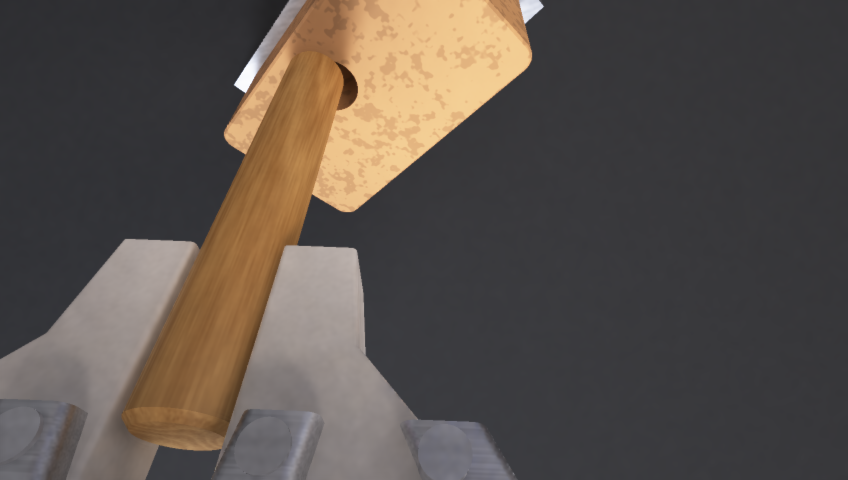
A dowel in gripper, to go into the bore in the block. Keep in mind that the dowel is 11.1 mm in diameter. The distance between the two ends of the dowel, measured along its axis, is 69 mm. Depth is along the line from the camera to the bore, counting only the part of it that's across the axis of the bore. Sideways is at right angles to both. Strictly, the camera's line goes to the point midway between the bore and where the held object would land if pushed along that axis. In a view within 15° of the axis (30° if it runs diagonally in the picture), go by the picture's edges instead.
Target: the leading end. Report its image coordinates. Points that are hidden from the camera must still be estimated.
x=316, y=75
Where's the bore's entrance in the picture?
x=330, y=86
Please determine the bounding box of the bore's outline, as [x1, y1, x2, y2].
[302, 60, 358, 110]
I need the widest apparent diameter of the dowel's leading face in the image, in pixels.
49 px
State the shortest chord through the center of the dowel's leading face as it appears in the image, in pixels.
39 px
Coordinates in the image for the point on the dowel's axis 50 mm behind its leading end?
x=239, y=278
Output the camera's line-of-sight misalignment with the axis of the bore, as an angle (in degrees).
33°
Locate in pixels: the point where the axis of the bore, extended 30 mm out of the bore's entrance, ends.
x=297, y=186
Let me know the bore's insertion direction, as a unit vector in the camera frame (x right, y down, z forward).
[0.04, -0.76, 0.64]
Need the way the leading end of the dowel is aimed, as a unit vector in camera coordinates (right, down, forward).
[0.03, -0.76, 0.65]
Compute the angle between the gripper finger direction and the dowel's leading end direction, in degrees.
0°
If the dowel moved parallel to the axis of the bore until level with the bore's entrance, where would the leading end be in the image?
x=316, y=75
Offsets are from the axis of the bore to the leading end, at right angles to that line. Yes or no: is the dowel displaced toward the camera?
Yes
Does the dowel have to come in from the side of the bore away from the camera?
No
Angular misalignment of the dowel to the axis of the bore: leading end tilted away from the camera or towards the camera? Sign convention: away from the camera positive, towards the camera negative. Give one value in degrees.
+1
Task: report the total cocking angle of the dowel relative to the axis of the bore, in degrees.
1°
